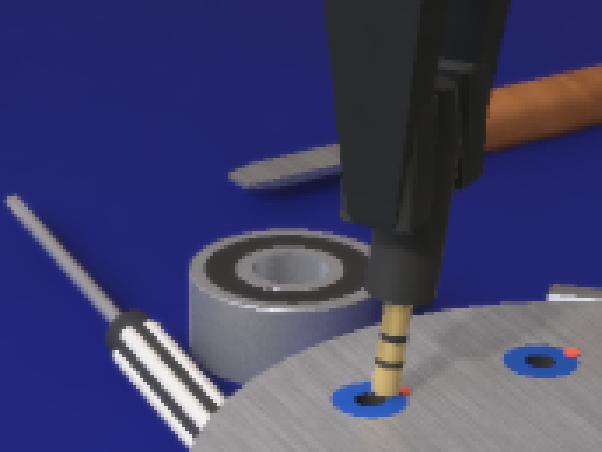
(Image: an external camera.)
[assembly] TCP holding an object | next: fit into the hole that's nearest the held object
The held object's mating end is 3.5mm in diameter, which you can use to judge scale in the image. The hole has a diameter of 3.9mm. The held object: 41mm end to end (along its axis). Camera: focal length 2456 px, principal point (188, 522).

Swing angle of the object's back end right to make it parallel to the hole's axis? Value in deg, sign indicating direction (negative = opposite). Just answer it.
-6
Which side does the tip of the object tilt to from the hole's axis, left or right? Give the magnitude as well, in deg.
6° left
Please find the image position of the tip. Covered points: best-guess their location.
(384, 394)
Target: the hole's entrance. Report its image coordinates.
(369, 400)
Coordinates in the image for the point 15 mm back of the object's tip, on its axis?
(401, 284)
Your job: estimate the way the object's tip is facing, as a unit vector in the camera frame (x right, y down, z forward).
[-0.10, 0.88, 0.46]
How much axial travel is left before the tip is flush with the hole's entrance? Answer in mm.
1 mm
